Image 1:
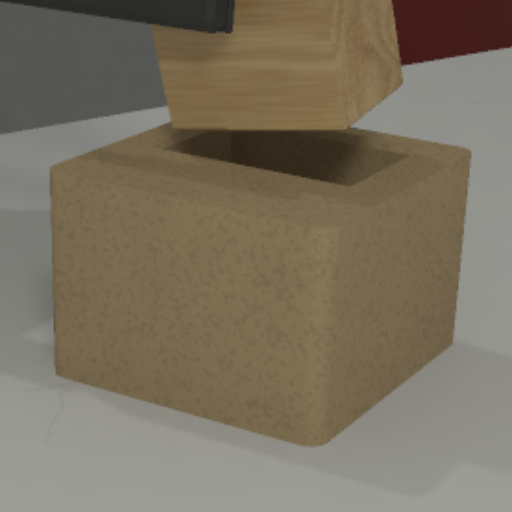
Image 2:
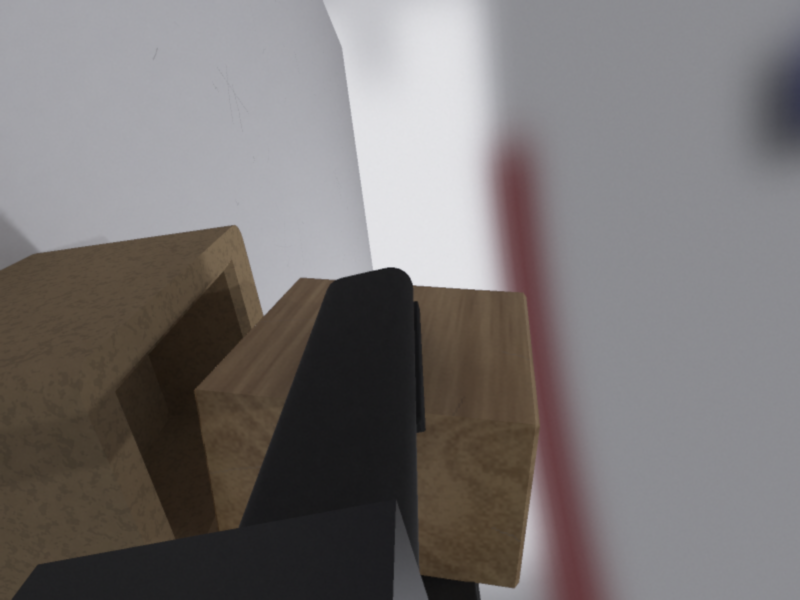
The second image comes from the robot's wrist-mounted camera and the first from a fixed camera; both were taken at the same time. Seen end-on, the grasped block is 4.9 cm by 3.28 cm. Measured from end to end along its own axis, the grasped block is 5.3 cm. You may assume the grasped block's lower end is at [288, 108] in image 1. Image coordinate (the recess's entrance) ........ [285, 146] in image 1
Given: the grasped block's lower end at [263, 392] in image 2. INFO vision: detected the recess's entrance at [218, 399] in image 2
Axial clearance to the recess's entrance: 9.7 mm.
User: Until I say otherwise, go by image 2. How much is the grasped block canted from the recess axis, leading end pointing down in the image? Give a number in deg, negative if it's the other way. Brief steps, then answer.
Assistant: Leading end at [263, 392]
50 mm back along its center line: [508, 417]
If it were straight, that would be at [504, 362]
The difference has a component of 54.2 px down in the image
At about 5.14 px/mm, that's 54.2 / 5.14 = 10.5 mm
Its tail end leans asin(10.5 / 50) = 12° that way, so its leading end points up in the image
Answer: -12
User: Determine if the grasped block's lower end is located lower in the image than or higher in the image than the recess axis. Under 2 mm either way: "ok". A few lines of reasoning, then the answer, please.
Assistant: Leading end at [263, 392], recess at [218, 399]
Gap along the axis ≈ 9.7 mm
Pushed straight in, it lands at [218, 398]
Its miss has a component of 1.8 px up in the image
Scale that way ≈ 4.85 px/mm
Offset = 1.8 / 4.85 = 0.4 mm
Answer: ok
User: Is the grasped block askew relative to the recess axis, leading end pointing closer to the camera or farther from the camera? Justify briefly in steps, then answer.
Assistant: If it were straight, the grasped block would be seen about 71° from end-on
It's seen about 68° from end-on
Its tail end leans 71 - 68 = 3° closer to the camera, so its leading end points farther from the camera
Answer: farther
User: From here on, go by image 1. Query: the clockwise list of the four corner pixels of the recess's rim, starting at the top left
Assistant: [153, 144], [232, 114], [415, 148], [346, 183]
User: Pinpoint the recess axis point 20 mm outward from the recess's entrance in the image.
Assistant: [288, 67]
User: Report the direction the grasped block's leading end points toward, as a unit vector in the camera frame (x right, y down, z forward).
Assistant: [0.17, 0.86, 0.48]
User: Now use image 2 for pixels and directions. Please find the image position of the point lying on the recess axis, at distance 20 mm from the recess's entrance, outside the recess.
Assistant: [312, 388]
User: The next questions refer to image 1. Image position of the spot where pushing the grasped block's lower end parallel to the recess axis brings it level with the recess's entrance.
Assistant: [286, 146]
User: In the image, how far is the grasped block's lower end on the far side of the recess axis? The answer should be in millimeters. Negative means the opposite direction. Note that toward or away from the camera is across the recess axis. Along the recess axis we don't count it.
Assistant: 0.1
